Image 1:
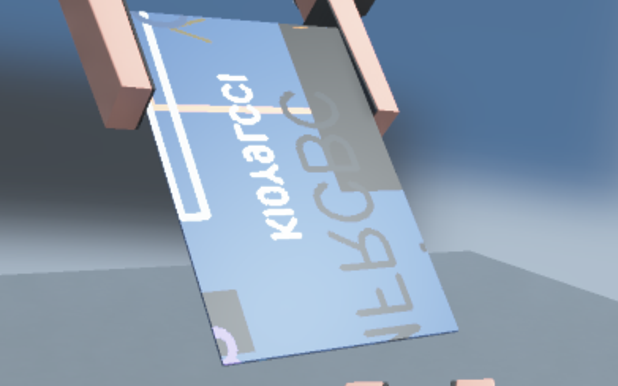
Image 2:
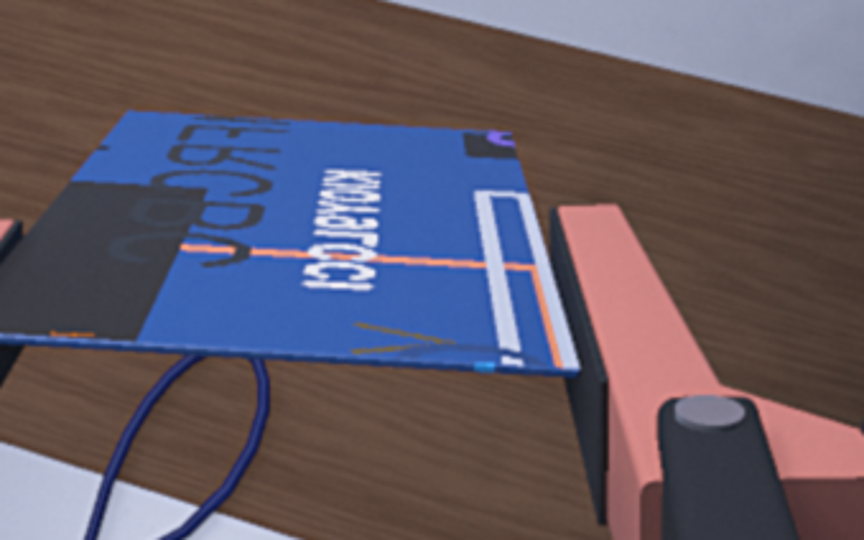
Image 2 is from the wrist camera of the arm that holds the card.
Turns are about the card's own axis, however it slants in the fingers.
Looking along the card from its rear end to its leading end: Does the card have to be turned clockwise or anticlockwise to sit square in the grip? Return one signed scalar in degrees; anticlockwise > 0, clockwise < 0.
5
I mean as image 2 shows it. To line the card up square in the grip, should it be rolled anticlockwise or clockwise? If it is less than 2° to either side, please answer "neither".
Anticlockwise
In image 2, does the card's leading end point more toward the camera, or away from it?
Away
